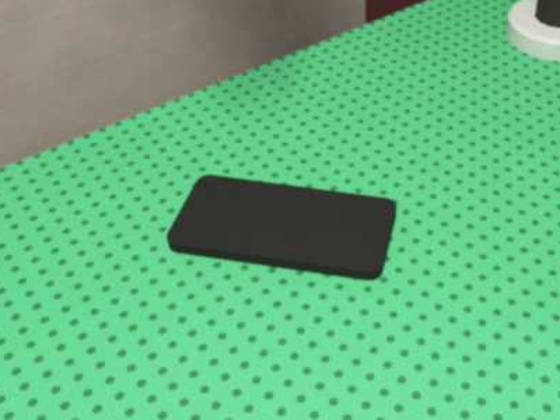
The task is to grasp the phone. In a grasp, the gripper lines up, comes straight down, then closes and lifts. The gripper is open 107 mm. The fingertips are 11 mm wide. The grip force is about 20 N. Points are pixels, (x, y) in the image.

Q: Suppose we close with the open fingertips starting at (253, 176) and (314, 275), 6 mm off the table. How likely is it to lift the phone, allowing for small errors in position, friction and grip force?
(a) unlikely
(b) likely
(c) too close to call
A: c
